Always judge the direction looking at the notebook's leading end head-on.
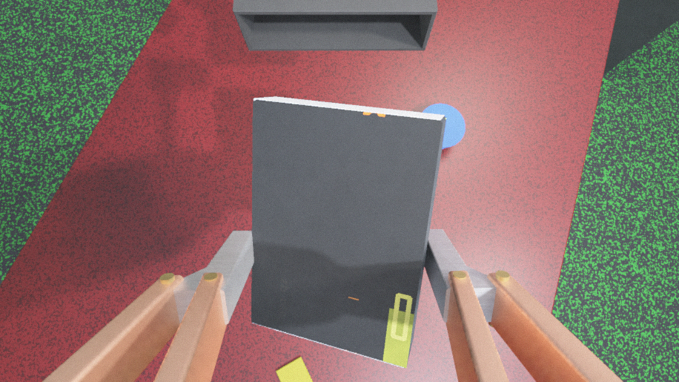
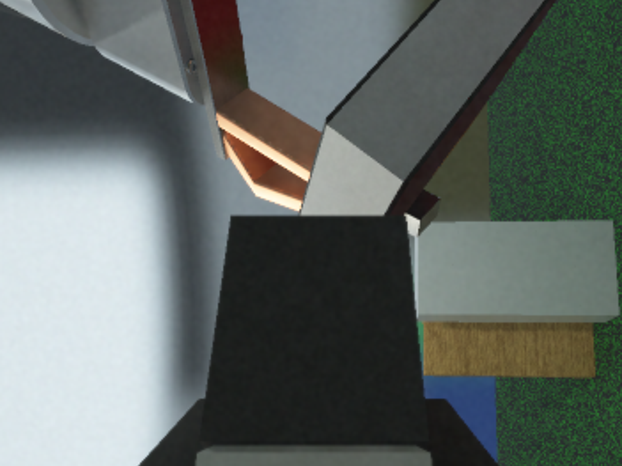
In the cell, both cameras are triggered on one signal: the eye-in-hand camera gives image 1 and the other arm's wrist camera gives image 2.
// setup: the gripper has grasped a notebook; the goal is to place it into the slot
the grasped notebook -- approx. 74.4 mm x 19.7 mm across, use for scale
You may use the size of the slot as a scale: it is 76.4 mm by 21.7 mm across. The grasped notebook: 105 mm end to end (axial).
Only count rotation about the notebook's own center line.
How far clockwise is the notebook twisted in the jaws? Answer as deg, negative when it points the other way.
18
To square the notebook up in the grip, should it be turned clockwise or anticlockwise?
Anticlockwise
